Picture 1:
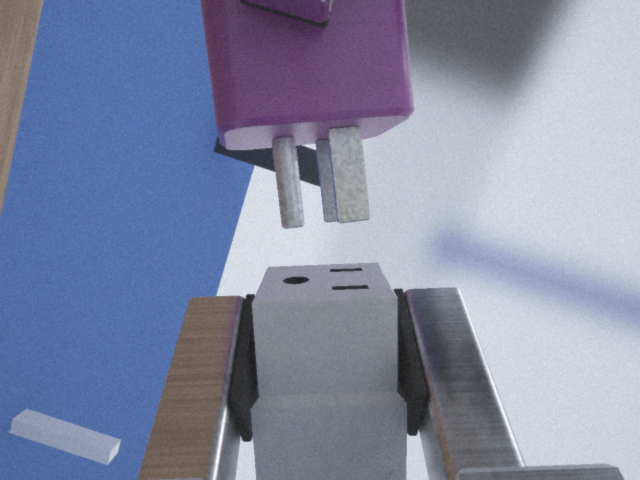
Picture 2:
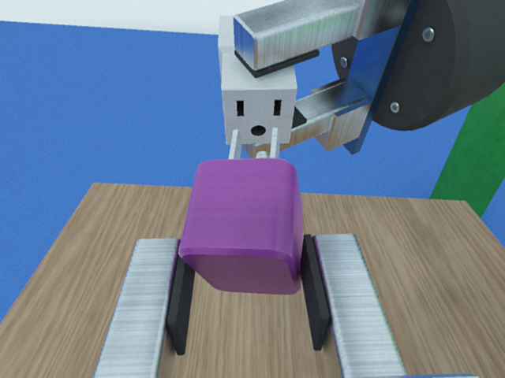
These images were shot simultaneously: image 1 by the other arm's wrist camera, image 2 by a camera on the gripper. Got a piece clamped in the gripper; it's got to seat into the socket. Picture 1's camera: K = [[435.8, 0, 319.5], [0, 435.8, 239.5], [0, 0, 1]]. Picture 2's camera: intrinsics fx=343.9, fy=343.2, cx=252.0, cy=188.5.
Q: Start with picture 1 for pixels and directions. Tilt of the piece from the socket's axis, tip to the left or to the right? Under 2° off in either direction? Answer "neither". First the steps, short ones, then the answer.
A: Tip at (321, 224)
30 mm back along its center line: (305, 76)
If it were straight, that would be at (315, 70)
The difference has a component of 11.3 px to the left
At about 5.08 px/mm, that's 11.3 / 5.08 = 2.2 mm
Its tail end leans asin(2.2 / 30) = 4° that way, so its tip points to the right
Final answer: right
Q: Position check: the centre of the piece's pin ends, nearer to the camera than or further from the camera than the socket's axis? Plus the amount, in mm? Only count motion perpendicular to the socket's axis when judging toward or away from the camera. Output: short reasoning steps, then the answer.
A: Picture 1: tip at (321, 224), socket at (323, 279)
Picture 2: tip at (259, 143), socket at (258, 119)
Let g be the gap along the axis, d the offset away from picture 1's camera, and s the offset to the right in picture 1
s ≈ 0.0 mm
In picture 1 it looks 11.2 mm out along the axis: 0.96 g + 0.29 d = 11.2
In picture 2 it looks 0.0 mm across the axis (right is positive): -1.0 d + 0.06 s = 0.0
Solving: g = 11.7 mm, d = 0.0 mm
Final answer: 0.0 mm
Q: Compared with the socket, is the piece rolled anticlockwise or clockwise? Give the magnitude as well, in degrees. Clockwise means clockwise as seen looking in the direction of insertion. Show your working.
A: Across its tip, its midline runs from (282, 229) to (359, 219)
Matched to the socket, that would run from (282, 228) to (361, 220)
So it's rolled about 11° anticlockwise
Final answer: anticlockwise, 11°
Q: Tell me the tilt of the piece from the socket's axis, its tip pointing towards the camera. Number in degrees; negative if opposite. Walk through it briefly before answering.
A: If it were straight, the piece would be seen about 80° from end-on
It's seen about 88° from end-on
Its tail end leans 88 - 80 = 8° further from the camera, so its tip points nearer to the camera
Final answer: 8
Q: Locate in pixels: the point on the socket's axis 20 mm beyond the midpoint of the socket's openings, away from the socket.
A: (320, 184)
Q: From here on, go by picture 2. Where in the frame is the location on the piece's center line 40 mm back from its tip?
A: (246, 258)
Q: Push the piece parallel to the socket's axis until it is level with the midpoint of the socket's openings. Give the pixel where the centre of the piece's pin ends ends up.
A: (258, 119)
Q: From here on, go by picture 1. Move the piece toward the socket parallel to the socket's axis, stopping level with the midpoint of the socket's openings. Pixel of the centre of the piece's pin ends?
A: (323, 279)
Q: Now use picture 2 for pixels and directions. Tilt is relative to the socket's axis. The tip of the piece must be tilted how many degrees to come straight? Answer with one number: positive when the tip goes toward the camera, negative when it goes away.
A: -4°
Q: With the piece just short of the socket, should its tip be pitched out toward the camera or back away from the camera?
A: Back away from the camera
